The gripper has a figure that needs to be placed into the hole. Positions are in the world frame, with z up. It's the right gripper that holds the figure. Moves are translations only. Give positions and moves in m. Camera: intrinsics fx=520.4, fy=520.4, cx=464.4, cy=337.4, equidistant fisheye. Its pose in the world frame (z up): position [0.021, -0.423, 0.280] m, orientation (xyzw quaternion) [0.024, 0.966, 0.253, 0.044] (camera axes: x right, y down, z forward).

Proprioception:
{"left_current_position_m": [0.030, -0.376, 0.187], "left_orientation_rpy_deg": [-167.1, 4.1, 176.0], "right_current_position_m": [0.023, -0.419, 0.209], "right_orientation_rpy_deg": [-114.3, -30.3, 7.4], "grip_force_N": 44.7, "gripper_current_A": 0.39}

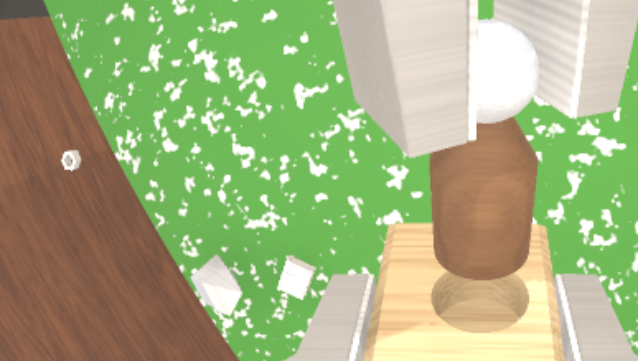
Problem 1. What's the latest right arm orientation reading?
[-114.3, -30.3, 7.4]

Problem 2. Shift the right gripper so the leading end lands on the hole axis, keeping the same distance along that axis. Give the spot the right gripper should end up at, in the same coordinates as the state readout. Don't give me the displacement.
[0.023, -0.419, 0.209]

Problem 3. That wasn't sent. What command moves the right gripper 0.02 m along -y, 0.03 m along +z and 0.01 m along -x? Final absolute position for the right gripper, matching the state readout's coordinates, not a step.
[0.013, -0.439, 0.239]
